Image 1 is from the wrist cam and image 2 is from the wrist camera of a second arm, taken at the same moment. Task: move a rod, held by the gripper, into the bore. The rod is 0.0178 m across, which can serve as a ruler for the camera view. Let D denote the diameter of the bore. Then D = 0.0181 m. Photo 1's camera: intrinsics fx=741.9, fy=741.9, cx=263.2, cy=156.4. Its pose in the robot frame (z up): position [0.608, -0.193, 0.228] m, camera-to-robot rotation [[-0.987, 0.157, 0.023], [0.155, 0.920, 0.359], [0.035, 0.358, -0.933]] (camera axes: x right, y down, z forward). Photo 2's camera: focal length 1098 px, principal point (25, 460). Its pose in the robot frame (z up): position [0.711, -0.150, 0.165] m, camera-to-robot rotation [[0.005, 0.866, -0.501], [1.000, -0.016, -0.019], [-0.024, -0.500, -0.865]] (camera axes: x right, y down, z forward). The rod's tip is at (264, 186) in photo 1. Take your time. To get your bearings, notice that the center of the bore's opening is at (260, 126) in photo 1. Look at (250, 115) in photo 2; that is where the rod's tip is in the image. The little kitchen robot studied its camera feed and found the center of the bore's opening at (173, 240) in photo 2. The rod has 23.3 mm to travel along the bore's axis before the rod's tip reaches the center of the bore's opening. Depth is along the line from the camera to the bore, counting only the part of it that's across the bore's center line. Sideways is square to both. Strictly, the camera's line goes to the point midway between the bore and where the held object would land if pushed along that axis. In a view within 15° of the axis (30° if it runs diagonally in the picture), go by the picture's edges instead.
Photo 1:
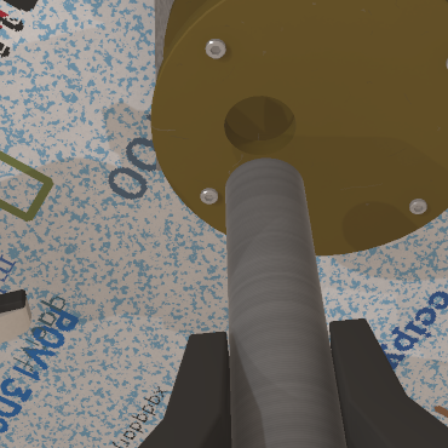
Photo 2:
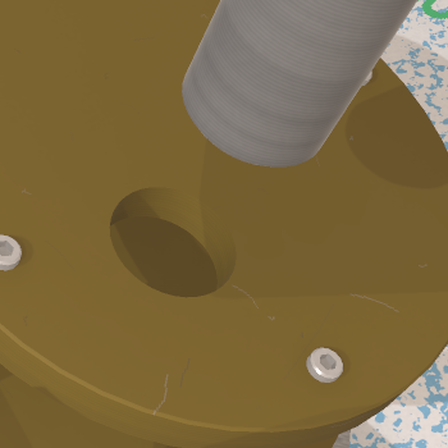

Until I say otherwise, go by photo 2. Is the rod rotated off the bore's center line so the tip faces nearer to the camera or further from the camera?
Nearer
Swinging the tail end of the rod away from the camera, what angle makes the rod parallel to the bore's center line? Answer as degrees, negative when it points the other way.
-2
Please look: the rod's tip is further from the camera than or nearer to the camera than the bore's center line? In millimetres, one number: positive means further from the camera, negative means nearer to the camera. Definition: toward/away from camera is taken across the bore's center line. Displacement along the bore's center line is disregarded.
0.8
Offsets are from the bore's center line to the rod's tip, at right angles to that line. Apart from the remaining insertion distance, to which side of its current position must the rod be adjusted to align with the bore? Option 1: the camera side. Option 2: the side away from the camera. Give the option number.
1
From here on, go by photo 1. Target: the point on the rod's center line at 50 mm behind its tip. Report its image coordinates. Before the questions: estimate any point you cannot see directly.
(281, 367)
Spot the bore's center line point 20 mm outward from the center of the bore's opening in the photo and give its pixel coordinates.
(261, 176)
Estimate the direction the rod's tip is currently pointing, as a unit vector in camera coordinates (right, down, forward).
[-0.06, -0.59, 0.80]
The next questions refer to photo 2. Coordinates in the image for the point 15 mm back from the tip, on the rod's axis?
(309, 10)
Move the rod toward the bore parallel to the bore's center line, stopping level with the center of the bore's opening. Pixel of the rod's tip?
(177, 237)
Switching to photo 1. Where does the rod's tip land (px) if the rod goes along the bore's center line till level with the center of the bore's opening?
(263, 127)
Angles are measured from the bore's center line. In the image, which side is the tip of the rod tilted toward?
Left
